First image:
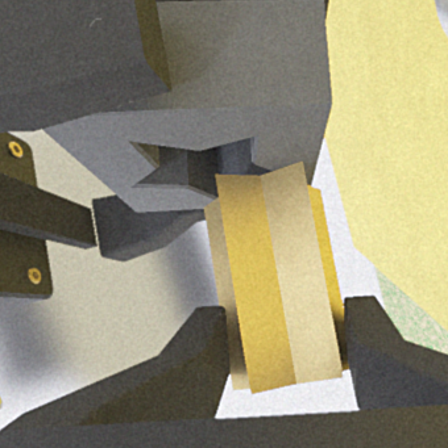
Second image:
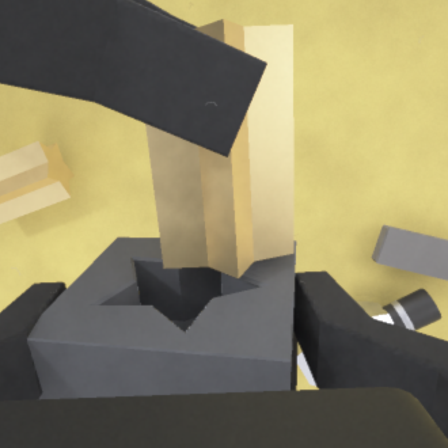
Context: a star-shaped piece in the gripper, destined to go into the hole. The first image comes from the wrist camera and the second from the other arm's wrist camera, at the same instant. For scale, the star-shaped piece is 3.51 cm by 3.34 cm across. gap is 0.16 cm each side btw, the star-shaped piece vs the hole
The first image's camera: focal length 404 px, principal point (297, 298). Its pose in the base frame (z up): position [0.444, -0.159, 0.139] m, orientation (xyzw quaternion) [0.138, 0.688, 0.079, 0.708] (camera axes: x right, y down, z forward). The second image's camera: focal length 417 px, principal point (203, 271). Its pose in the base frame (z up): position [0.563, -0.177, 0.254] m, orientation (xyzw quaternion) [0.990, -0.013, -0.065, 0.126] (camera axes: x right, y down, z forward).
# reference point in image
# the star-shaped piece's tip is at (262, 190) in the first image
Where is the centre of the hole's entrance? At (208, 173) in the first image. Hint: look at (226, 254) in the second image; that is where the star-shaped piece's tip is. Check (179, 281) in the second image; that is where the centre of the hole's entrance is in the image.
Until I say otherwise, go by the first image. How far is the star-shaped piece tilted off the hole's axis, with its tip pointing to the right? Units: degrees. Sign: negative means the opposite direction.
-5.5
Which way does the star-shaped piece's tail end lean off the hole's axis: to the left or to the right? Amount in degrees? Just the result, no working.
5.5° right
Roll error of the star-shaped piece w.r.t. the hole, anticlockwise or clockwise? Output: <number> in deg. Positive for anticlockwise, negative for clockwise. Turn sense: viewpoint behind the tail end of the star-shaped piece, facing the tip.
0.6
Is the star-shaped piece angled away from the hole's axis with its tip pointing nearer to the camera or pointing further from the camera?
further
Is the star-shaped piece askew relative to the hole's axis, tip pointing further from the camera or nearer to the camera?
further
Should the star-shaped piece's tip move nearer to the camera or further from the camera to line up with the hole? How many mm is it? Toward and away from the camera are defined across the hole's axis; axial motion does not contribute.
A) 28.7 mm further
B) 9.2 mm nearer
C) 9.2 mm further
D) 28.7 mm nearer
B
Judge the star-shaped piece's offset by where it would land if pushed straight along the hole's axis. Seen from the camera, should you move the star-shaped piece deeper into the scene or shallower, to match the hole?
Shallower
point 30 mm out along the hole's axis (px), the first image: (215, 289)
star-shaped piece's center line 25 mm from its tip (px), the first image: (277, 276)
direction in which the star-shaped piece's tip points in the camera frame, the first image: [-0.18, -0.98, 0.11]
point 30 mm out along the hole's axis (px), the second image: (166, 164)
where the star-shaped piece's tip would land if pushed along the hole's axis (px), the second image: (226, 259)
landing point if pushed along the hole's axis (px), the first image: (261, 184)
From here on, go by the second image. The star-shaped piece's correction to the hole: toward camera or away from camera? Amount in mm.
Toward camera, 10.3 mm.
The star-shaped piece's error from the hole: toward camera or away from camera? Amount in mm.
Away from camera, 10.3 mm.
